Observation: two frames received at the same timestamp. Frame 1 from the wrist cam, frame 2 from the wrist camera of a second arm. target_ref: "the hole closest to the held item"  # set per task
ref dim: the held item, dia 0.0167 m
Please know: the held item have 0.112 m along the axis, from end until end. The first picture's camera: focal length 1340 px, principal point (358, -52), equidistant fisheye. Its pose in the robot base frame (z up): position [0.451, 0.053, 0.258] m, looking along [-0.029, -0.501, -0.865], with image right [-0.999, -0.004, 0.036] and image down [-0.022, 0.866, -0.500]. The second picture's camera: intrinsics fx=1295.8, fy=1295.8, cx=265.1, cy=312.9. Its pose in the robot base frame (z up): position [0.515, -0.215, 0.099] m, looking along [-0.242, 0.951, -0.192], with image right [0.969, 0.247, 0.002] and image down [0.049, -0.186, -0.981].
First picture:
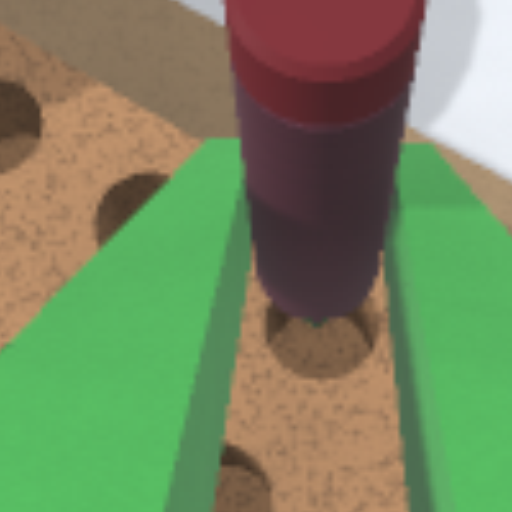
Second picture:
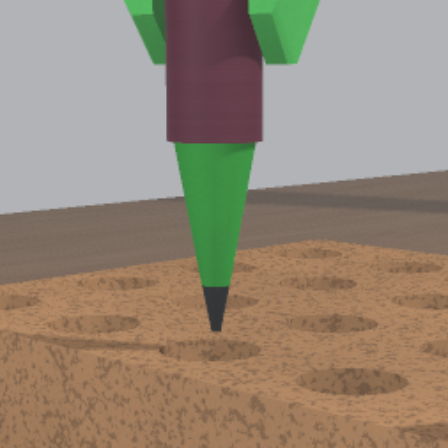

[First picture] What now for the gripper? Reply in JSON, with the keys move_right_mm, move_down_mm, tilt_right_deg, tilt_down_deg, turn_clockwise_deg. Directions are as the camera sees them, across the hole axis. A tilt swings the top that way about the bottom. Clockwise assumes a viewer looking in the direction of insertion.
{"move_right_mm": 1.0, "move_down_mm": -0.4, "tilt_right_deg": 0, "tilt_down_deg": 0, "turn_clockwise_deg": 0}
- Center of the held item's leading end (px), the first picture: (315, 322)
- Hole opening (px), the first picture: (321, 324)
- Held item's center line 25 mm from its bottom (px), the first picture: (316, 279)
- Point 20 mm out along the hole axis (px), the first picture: (323, 291)
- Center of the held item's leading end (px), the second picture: (216, 331)
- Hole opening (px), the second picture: (210, 349)
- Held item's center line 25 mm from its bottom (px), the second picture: (215, 191)
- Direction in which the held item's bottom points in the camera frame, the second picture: [0.00, 0.98, 0.19]
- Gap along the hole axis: 3.3 mm
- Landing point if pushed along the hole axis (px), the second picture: (216, 349)
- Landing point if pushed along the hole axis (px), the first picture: (315, 327)
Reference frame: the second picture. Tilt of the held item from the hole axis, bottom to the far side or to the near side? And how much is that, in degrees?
0.0°
